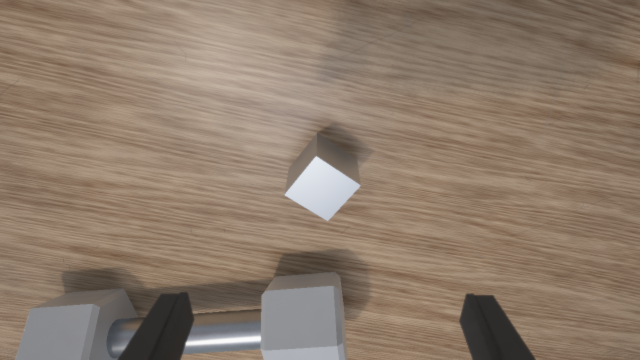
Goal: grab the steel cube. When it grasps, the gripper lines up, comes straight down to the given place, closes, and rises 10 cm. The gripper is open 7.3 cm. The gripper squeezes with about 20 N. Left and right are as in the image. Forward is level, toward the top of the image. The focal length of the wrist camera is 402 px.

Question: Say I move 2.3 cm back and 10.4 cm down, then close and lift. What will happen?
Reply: It's held firmly, and lifts cleanly.

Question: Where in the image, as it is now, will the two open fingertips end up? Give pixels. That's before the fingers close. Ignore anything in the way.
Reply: (256, 179) and (396, 179)
